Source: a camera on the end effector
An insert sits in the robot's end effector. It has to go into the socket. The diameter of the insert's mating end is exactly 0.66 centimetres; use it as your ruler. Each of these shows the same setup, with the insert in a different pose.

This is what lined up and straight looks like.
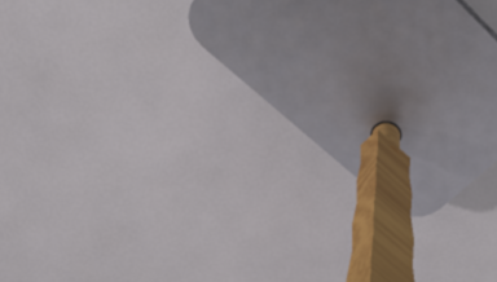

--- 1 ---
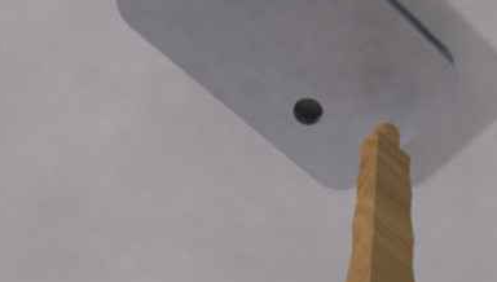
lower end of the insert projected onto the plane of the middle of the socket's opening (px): [386, 115]
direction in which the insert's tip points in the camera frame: [-0.02, -0.36, 0.93]

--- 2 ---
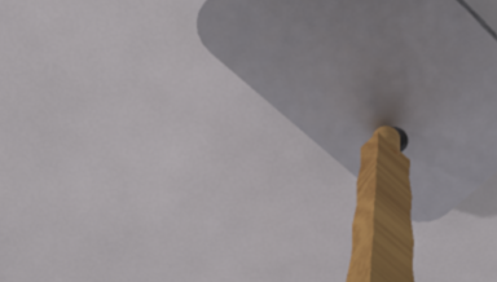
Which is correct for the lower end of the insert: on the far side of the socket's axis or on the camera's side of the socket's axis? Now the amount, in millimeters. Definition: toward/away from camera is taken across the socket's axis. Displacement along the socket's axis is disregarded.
camera's side, 0.7 mm
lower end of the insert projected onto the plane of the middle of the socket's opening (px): [386, 137]
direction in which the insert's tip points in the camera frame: [-0.02, -0.35, 0.94]

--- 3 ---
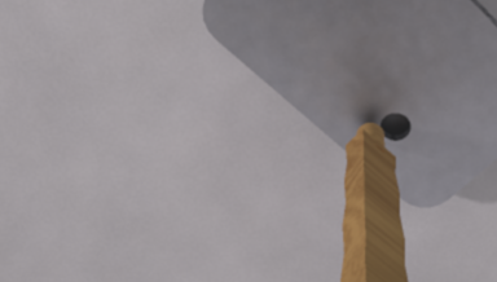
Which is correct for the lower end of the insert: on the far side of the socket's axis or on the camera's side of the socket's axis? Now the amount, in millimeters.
far side, 0.6 mm
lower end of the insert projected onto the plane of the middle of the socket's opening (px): [370, 128]
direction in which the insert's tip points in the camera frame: [-0.07, -0.36, 0.93]

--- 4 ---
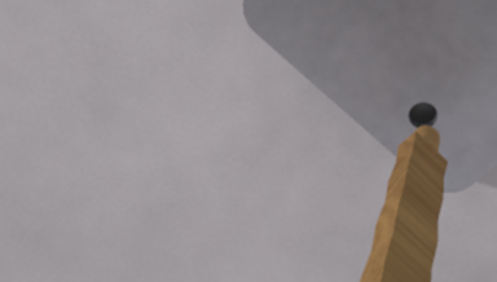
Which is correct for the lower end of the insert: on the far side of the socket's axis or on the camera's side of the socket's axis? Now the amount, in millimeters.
camera's side, 0.3 mm
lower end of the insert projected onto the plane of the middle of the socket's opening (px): [424, 114]
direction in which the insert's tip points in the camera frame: [0.11, -0.35, 0.93]

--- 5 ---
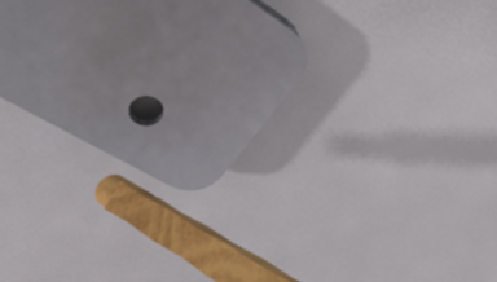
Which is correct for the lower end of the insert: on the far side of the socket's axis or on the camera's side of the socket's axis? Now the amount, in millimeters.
far side, 9.1 mm
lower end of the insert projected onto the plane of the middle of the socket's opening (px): [119, 144]
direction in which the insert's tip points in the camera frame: [-0.79, -0.23, 0.57]

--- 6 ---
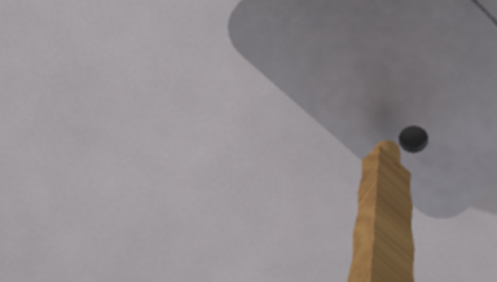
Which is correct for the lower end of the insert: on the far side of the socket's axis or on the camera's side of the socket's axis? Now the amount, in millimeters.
far side, 0.3 mm
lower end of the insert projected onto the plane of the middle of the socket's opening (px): [387, 140]
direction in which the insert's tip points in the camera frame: [-0.02, -0.30, 0.95]

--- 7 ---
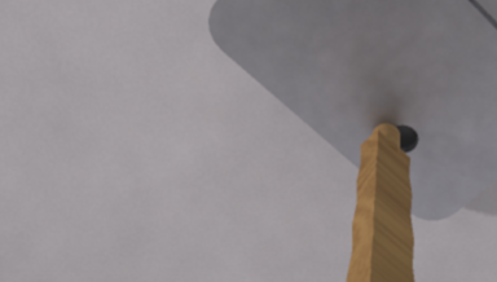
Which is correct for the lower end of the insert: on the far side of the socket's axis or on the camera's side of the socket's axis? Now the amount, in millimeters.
camera's side, 1.2 mm
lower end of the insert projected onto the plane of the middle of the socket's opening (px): [386, 134]
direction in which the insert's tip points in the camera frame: [-0.02, -0.36, 0.93]
